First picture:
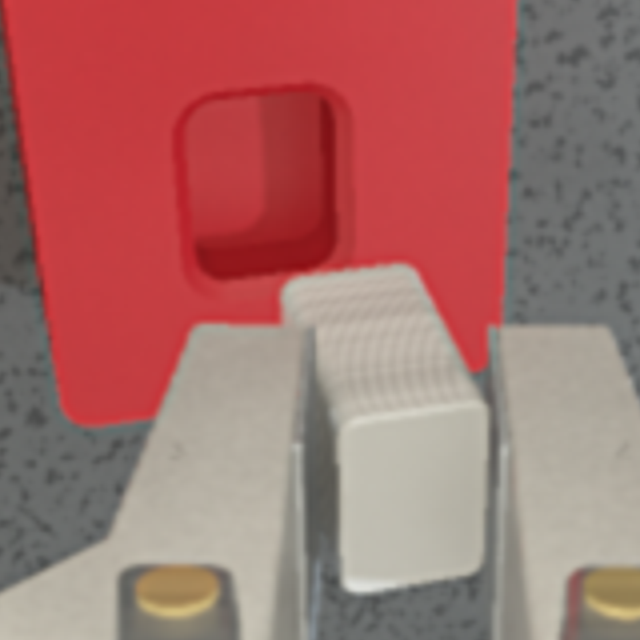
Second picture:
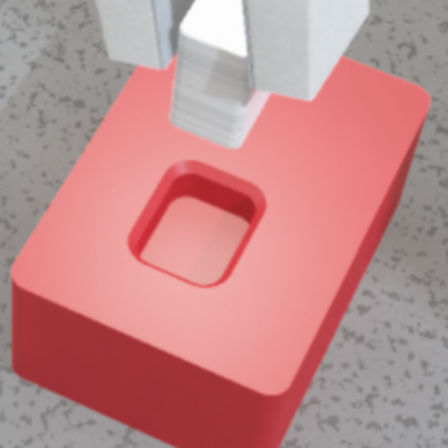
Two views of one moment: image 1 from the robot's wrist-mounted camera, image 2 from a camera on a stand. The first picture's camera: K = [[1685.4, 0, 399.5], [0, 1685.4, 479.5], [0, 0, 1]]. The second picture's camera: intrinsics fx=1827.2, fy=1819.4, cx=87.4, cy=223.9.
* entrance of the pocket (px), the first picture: (266, 196)
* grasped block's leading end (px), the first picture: (349, 354)
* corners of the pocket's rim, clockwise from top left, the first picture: (185, 110), (338, 94), (341, 274), (199, 292)
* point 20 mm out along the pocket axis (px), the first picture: (307, 289)
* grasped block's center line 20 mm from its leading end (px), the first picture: (408, 484)
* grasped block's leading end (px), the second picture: (223, 99)
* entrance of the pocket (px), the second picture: (197, 222)
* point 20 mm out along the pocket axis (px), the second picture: (208, 153)
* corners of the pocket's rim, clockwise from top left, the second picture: (181, 161), (263, 195), (214, 285), (130, 249)
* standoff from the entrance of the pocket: 34 mm
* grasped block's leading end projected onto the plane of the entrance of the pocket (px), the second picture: (204, 220)
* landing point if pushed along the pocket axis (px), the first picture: (275, 186)

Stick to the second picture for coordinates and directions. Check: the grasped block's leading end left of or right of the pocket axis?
right

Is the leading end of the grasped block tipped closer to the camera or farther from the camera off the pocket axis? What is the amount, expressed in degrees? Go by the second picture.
0 degrees

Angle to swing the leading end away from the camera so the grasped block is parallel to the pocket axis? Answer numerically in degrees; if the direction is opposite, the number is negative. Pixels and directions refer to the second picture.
0

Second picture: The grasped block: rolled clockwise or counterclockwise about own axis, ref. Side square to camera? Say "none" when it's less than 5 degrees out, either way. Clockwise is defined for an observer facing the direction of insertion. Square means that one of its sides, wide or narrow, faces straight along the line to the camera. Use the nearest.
clockwise
